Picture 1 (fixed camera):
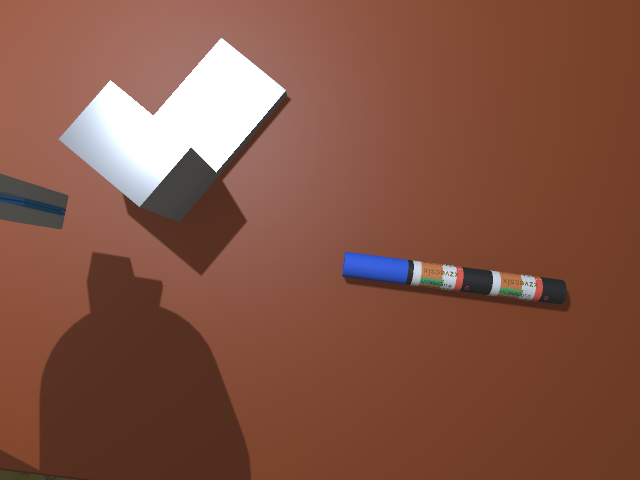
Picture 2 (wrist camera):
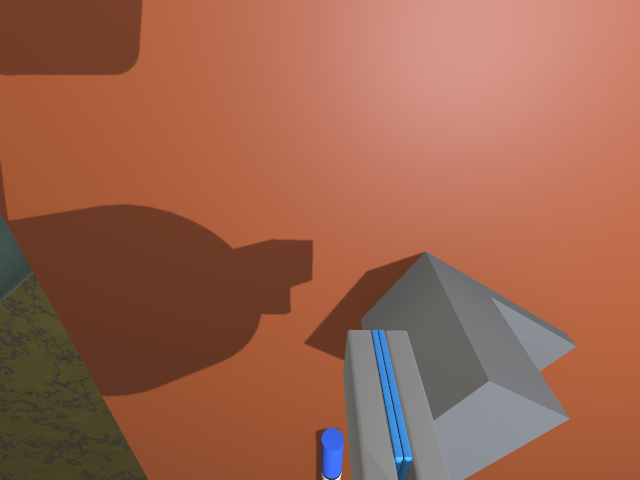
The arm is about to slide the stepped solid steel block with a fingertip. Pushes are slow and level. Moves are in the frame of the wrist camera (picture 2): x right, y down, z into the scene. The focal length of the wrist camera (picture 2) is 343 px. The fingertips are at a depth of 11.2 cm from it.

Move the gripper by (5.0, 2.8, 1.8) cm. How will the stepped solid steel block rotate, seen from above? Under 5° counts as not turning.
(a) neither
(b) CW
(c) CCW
b

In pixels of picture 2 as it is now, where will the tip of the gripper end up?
(496, 411)

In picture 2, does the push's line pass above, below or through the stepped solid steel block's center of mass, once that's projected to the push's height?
Above it
